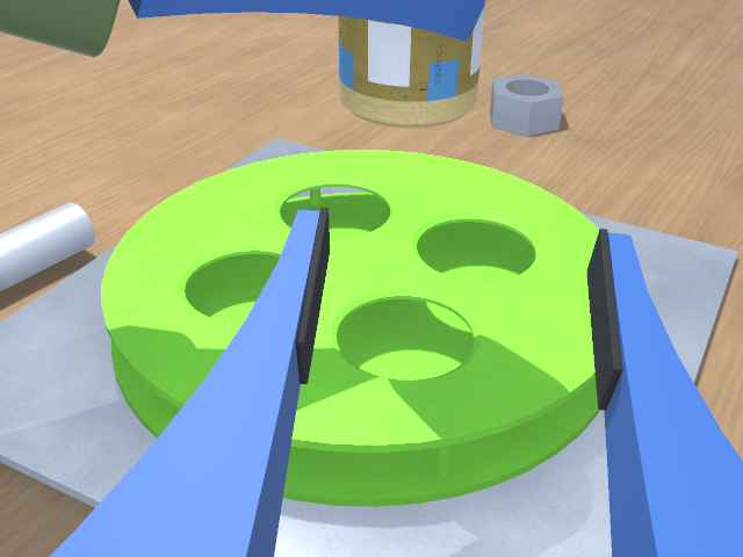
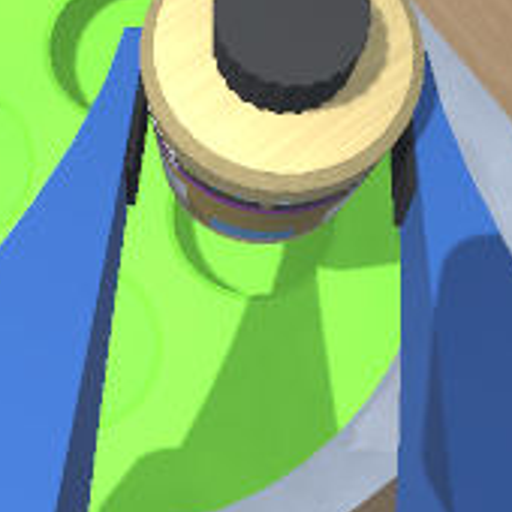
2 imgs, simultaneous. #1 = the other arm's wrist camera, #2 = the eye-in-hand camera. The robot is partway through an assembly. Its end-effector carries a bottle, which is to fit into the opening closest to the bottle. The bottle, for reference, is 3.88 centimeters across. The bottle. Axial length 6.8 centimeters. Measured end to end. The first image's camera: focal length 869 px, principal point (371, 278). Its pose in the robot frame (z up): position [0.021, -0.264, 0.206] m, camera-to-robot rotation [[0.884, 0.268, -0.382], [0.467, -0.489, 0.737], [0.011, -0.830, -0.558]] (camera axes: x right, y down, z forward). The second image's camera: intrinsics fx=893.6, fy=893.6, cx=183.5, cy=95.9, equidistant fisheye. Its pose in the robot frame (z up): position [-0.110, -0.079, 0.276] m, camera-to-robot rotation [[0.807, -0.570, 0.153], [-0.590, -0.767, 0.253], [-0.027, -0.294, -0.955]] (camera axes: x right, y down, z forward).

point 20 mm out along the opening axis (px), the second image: (258, 199)
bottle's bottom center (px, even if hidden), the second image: (261, 145)
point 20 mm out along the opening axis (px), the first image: (407, 282)
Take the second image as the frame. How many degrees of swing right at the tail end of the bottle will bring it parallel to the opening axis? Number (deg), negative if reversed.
0
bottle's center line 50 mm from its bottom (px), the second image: (281, 59)
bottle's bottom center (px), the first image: (407, 102)
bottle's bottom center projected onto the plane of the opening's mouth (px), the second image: (244, 214)
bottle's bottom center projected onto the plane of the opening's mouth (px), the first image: (399, 327)
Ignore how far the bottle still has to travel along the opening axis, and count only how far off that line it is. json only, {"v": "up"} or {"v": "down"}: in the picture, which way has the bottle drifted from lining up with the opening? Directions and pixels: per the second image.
{"v": "down"}
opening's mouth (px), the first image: (405, 331)
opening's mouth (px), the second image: (254, 212)
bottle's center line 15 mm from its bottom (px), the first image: (409, 51)
